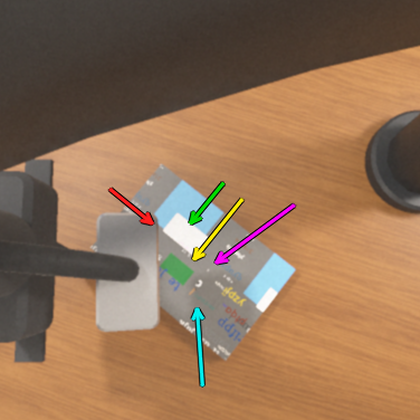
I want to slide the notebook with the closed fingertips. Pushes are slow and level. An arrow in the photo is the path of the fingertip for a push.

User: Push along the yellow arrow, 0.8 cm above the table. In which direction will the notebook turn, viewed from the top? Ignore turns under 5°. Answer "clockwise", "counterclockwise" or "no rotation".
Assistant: no rotation
